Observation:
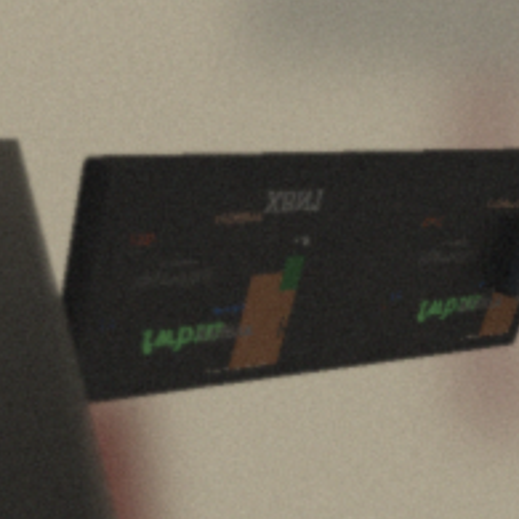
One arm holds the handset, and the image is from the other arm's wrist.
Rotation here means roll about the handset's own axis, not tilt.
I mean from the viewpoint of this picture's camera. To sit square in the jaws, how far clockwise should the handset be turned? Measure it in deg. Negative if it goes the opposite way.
-16
